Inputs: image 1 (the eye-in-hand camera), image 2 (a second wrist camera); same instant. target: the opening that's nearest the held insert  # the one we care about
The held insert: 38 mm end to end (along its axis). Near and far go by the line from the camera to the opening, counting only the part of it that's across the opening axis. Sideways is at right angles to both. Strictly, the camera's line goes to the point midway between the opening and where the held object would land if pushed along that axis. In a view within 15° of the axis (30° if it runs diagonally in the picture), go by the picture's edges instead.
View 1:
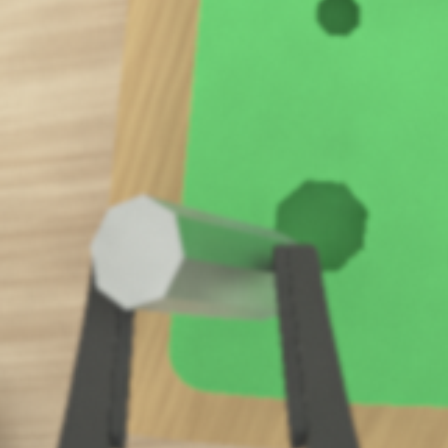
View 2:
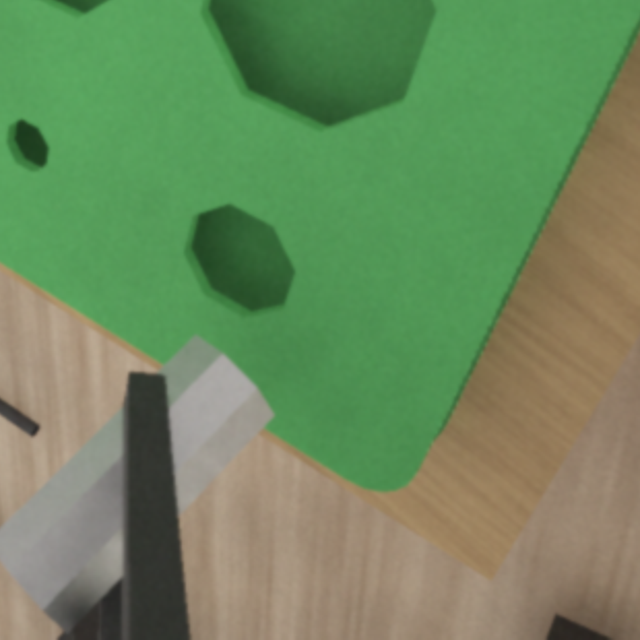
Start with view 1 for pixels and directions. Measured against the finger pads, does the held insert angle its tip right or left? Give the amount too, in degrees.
right, 32°
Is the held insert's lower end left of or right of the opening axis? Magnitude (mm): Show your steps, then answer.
Tip at (267, 275), opening at (321, 226)
Gap along the axis ≈ 11.3 mm
Pushed straight in, it lands at (266, 264)
Its miss has a component of 54.2 px left
Scale that way ≈ 5.39 px/mm
Offset = 54.2 / 5.39 = 10.1 mm
=> left, 10.1 mm
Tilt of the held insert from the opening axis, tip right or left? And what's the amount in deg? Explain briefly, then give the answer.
Tip at (267, 275)
30 mm back along its center line: (168, 257)
If it were straight, that would be at (270, 312)
The difference has a component of 103.1 px left
At about 7.02 px/mm, that's 103.1 / 7.02 = 14.7 mm
Its rear end leans asin(14.7 / 30) = 29° that way, so its tip points right
=> right, 29°
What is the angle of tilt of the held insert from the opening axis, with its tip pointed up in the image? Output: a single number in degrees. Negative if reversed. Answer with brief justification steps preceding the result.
Tip at (267, 275)
30 mm back along its center line: (168, 257)
If it were straight, that would be at (270, 312)
The difference has a component of 47.3 px up in the image
At about 6.78 px/mm, that's 47.3 / 6.78 = 7.0 mm
Its rear end leans asin(7.0 / 30) = 13° that way, so its tip points down in the image
=> -13
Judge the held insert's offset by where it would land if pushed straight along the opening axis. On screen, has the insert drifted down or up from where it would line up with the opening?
Down
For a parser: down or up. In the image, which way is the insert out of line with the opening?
down
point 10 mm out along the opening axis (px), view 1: (325, 233)
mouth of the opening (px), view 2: (237, 262)
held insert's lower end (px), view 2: (230, 377)
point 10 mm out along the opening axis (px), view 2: (201, 293)
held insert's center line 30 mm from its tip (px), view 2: (73, 538)
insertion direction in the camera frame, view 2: [0.58, -0.37, 0.72]
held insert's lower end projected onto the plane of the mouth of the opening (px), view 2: (269, 336)
